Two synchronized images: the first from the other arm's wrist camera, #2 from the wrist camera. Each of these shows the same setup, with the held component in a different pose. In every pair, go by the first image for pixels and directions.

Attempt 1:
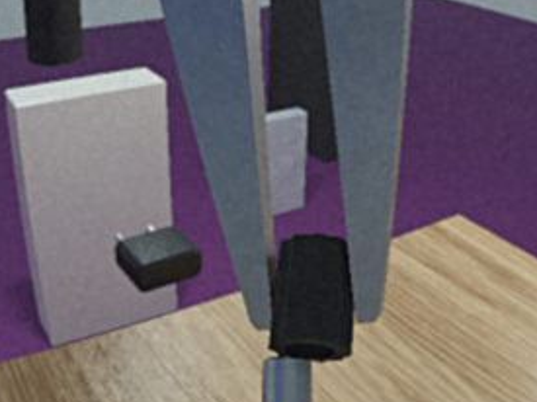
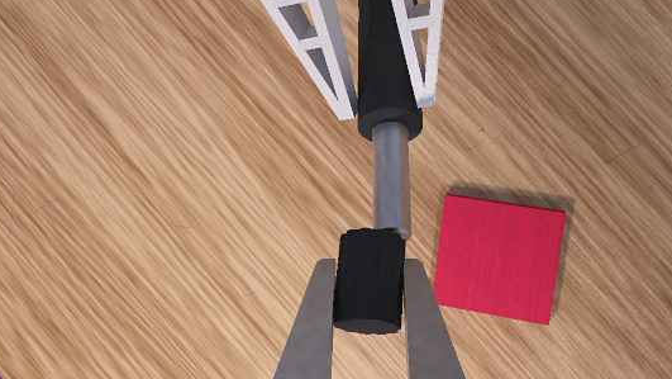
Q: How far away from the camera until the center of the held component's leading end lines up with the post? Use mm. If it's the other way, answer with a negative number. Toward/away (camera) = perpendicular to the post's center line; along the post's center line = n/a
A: 2.6
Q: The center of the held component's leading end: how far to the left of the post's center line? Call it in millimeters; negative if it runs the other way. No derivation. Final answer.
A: -3.7
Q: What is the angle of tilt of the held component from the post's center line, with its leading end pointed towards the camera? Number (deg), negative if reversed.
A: 3.2
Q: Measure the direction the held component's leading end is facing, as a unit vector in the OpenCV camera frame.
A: [-0.09, 0.82, -0.57]
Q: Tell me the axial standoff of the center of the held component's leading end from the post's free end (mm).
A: 0.9 mm

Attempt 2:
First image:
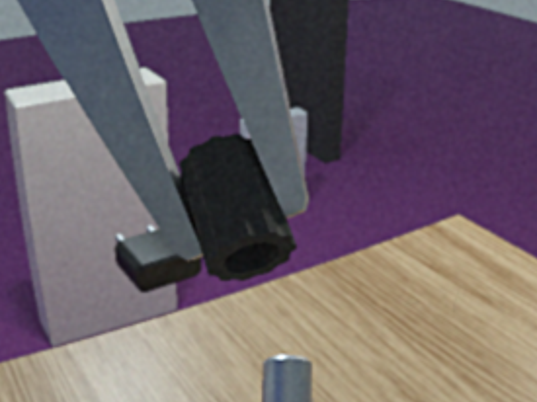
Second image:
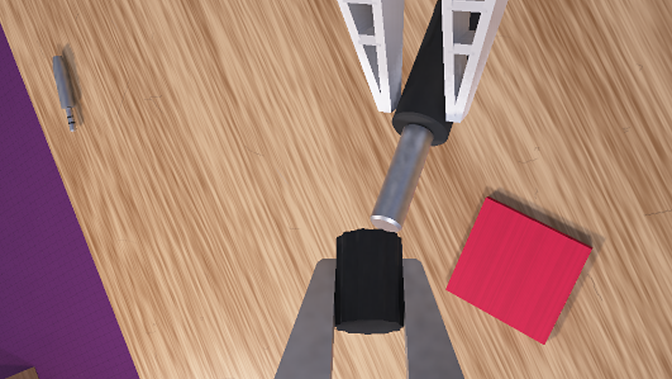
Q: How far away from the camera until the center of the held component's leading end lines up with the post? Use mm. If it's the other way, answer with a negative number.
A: 18.8
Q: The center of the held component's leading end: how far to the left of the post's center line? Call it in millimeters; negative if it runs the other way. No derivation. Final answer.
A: 5.9
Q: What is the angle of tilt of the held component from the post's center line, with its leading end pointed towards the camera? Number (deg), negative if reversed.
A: 7.3
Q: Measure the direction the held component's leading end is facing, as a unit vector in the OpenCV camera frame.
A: [0.31, 0.74, -0.59]
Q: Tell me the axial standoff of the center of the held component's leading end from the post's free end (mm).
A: 11.6 mm

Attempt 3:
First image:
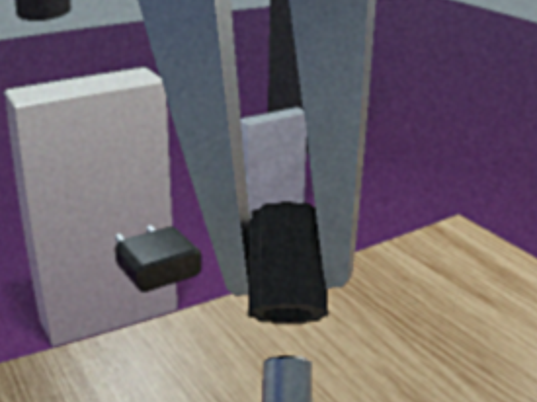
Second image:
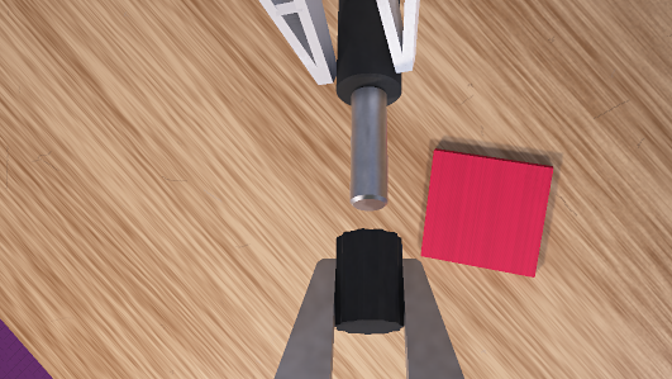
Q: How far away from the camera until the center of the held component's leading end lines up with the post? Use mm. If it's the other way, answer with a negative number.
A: 0.0
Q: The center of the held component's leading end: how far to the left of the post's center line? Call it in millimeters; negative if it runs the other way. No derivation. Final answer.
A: 0.0
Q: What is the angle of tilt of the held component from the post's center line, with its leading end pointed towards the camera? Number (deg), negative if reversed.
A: 0.0
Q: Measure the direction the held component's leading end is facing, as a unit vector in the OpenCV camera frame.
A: [0.00, 0.85, -0.53]
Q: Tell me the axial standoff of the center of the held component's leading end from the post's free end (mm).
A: 8.1 mm

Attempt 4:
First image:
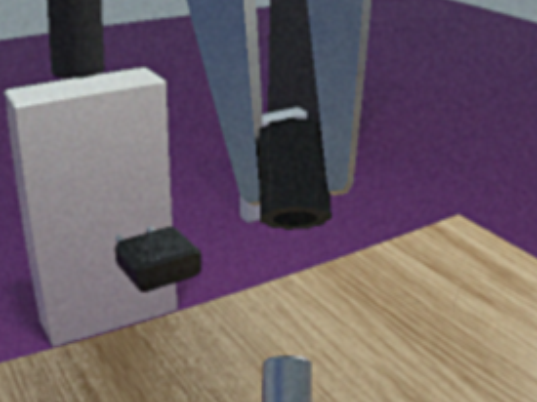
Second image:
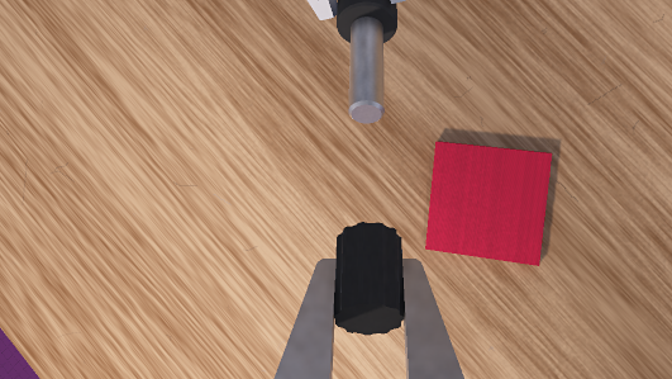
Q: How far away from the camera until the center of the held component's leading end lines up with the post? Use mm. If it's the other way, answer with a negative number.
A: -6.9
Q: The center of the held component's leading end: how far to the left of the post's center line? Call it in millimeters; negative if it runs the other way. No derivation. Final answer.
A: -1.4
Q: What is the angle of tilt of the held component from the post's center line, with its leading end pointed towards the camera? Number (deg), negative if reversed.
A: -5.0
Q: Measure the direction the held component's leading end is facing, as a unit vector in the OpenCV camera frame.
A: [0.03, 0.89, -0.45]
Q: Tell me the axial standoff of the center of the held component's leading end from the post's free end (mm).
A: 29.5 mm

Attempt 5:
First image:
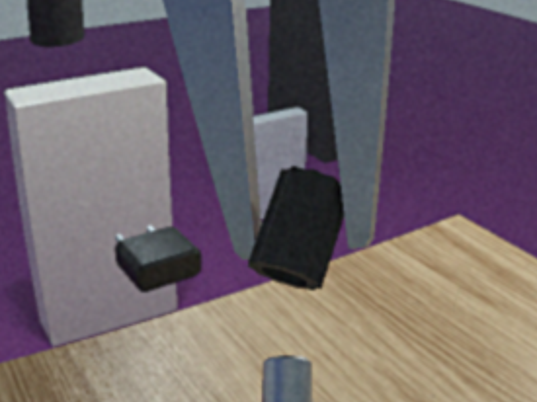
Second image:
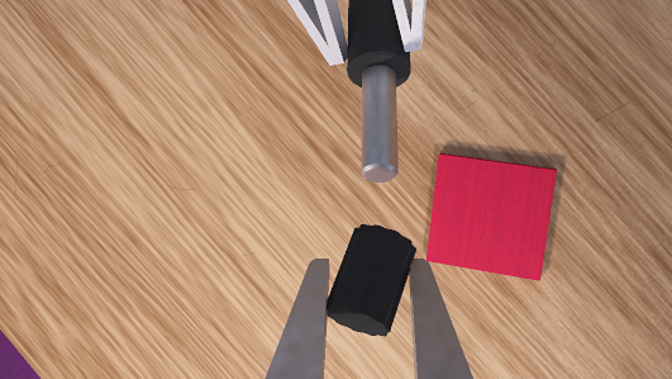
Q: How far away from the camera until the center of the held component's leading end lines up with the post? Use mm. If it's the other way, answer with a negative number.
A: -1.2
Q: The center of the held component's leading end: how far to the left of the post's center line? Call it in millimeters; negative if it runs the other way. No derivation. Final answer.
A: 0.7
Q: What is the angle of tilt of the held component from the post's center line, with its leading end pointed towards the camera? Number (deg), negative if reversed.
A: -6.0
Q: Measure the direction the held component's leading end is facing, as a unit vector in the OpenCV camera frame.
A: [-0.31, 0.86, -0.42]
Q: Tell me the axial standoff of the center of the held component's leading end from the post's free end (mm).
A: 15.6 mm

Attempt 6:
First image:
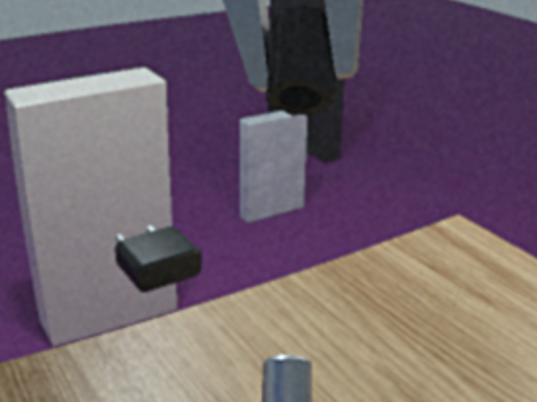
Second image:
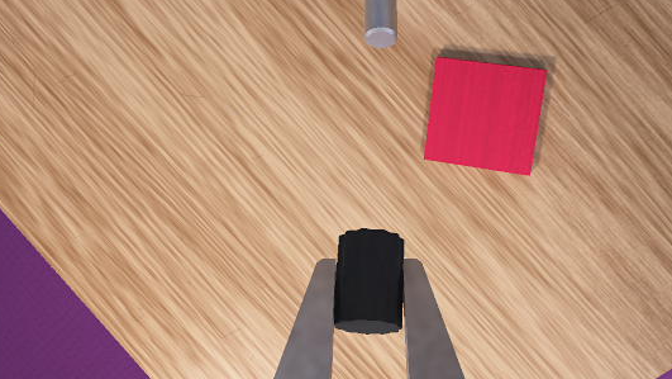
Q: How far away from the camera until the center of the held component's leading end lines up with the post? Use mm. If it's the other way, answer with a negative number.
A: 0.7
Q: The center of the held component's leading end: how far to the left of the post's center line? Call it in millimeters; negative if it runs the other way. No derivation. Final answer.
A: -2.3
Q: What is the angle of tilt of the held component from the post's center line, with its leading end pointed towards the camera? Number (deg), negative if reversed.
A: -0.6
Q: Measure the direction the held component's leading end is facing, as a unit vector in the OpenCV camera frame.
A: [-0.05, 0.85, -0.52]
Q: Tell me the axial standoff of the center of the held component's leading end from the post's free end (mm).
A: 52.9 mm
